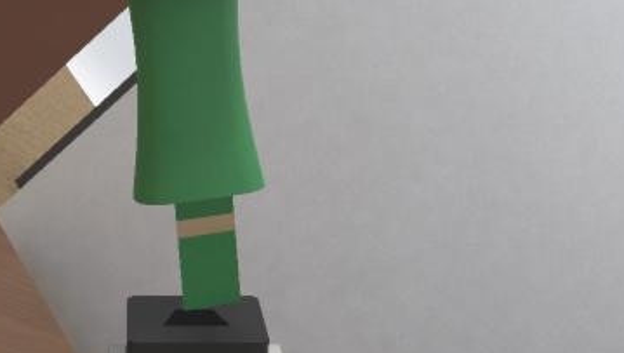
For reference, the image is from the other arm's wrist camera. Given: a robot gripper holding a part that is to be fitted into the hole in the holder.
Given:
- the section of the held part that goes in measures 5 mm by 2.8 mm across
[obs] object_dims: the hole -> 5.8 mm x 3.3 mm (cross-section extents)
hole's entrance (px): (195, 317)
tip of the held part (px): (208, 301)
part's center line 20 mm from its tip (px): (189, 70)
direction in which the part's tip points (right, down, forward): [0.09, 0.99, 0.14]
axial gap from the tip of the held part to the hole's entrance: 1.7 mm
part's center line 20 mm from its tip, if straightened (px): (211, 72)
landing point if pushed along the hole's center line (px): (208, 319)
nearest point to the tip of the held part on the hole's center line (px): (195, 299)

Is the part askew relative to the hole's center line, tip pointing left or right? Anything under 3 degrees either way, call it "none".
right

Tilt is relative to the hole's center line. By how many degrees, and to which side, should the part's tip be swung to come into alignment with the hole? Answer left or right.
5 degrees, left

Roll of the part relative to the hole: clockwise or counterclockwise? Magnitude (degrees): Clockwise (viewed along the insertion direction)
counterclockwise, 12 degrees

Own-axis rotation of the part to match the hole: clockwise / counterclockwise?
clockwise

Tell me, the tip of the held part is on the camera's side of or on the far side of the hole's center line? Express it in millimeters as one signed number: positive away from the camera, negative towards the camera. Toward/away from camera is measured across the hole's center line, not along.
-0.3

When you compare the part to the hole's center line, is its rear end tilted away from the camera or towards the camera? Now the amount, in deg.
away, 3 degrees

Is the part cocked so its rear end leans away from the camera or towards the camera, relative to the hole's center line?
away

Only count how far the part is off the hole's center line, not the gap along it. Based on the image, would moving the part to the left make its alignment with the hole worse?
No

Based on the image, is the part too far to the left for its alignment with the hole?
No
